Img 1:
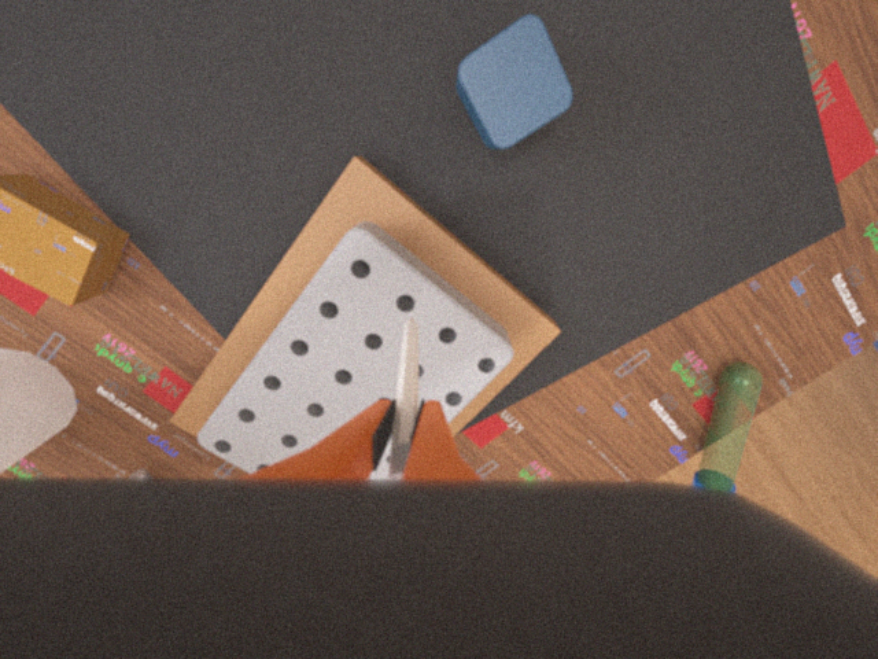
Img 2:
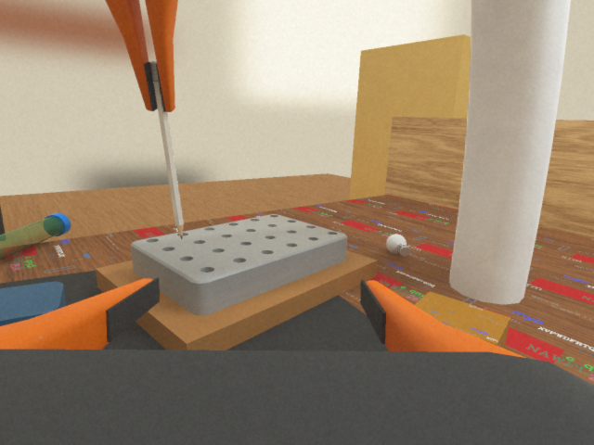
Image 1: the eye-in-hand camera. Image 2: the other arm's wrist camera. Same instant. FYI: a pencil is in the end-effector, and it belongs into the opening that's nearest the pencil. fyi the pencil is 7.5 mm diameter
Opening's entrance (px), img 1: [405, 303]
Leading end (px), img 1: [411, 318]
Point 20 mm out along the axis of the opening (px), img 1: [402, 315]
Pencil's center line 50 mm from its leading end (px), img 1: [410, 349]
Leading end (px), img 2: [181, 239]
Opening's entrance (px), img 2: [186, 258]
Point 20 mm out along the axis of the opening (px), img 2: [185, 236]
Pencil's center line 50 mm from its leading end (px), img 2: [173, 183]
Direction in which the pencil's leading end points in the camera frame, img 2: [0.03, 0.94, 0.33]
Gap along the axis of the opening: 17 mm
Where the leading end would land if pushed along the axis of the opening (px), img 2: [182, 257]
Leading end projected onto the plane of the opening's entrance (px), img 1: [413, 308]
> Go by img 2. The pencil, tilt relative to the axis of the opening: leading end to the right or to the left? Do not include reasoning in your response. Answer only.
Right
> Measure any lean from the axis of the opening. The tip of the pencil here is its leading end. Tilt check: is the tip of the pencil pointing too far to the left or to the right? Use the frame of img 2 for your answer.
right
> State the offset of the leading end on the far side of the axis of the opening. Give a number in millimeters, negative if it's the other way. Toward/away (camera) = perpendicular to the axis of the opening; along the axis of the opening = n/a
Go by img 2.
5
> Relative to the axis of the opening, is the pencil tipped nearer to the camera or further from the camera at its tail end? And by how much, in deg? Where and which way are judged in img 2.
Nearer, 3°
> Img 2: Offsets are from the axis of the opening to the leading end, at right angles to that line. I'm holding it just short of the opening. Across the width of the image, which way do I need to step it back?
To the right.
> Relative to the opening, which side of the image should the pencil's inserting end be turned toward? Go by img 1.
Right
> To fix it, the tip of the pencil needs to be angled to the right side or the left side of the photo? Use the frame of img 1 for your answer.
It needs to be angled to the right side.
